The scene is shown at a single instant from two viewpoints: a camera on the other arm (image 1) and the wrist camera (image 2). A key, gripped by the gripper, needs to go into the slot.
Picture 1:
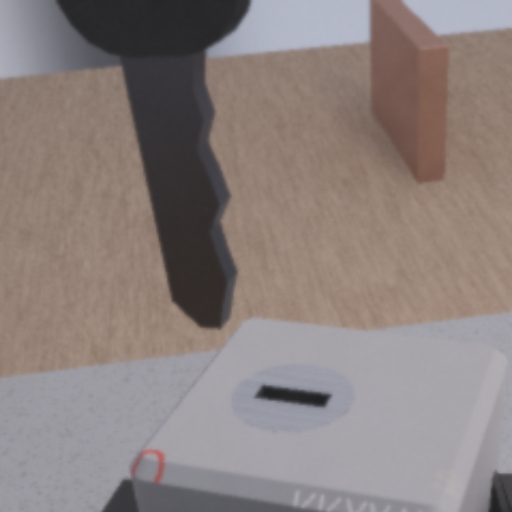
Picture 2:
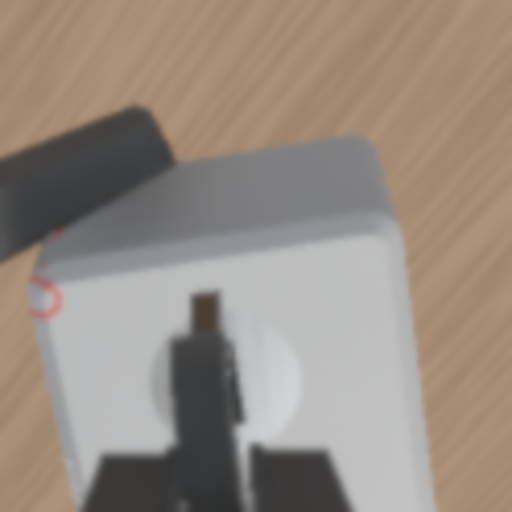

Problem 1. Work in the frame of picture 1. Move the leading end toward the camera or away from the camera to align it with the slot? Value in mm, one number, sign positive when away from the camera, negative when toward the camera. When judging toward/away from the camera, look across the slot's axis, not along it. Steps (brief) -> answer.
Picture 1: leading end at (215, 323), slot at (292, 396)
Picture 2: leading end at (210, 328), slot at (224, 384)
Let g be the gap along the axis, d the offset away from picture 1's camera, and s the offset to the right in picture 1
s ≈ -7.9 mm
In picture 1 it looks 8.9 mm out along the axis: 0.84 g + 0.54 d + 0.02 s = 8.9
In picture 2 it looks -1.2 mm across the axis (right is positive): 0.83 d + 0.56 s = -1.2
Solving: g = 8.3 mm, d = 3.9 mm
Final answer: -3.9

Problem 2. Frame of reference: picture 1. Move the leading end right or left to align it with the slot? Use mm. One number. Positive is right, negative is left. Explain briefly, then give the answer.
Leading end at (215, 323), slot at (292, 396)
Gap along the axis ≈ 8.3 mm
Pushed straight in, it lands at (224, 386)
Its miss has a component of 67.3 px left
Scale that way ≈ 8.52 px/mm
Offset = 67.3 / 8.52 = 7.9 mm
Final answer: 7.9

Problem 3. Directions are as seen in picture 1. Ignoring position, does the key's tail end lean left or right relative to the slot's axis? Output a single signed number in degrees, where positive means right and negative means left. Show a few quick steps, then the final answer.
Leading end at (215, 323)
30 mm back along its center line: (160, 31)
If it were straight, that would be at (174, 32)
The difference has a component of 13.9 px left
At about 10.79 px/mm, that's 13.9 / 10.79 = 1.3 mm
Its tail end leans asin(1.3 / 30) = 2° that way, so its leading end points right
Final answer: -2

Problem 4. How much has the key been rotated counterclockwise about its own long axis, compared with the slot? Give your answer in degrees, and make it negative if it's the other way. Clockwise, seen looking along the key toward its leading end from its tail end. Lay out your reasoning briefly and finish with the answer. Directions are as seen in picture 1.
Across its leading end, its midline runs from (205, 322) to (225, 324)
Matched to the slot, that would run from (205, 322) to (225, 323)
So it's rolled about 2° clockwise
Final answer: -2

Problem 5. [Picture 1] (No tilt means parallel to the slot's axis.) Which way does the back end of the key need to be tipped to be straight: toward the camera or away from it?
The back end needs to be tipped toward the camera.

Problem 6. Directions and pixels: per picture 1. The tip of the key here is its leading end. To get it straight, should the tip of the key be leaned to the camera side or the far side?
Lean it 3° to the far side.
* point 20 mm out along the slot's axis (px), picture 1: (278, 231)
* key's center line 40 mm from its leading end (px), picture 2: (214, 493)
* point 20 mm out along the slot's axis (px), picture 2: (225, 470)
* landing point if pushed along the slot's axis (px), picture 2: (211, 297)

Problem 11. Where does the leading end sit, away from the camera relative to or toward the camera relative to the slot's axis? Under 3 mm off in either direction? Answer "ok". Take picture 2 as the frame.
toward

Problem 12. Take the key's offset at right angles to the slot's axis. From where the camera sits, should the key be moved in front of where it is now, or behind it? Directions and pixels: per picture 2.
behind

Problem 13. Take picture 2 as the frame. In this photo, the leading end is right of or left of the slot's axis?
left

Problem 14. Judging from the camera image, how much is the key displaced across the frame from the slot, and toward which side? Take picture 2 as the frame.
1.3 mm toward the left
